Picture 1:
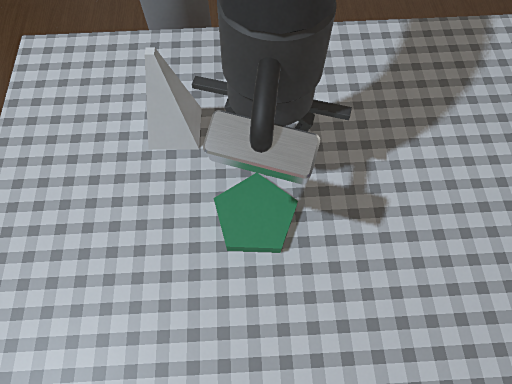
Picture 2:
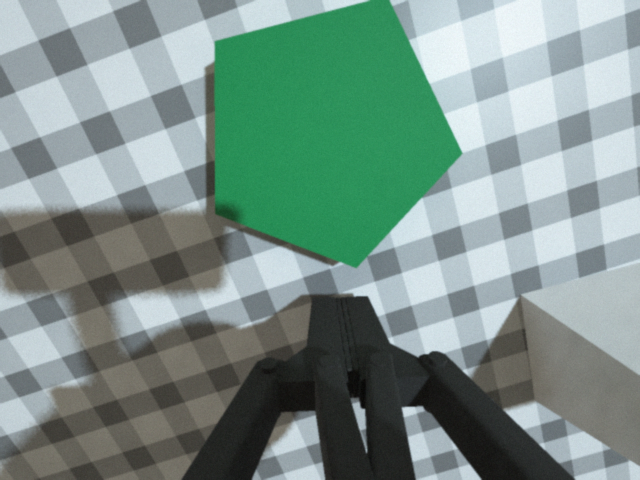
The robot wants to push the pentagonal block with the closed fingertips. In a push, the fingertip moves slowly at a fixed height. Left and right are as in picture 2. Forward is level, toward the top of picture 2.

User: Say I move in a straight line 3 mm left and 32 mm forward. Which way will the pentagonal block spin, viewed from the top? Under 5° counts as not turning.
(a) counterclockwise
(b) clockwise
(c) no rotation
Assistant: c

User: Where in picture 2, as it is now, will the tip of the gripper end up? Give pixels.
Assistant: (334, 222)

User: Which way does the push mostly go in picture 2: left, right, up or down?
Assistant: up

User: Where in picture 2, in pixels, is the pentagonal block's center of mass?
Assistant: (326, 142)
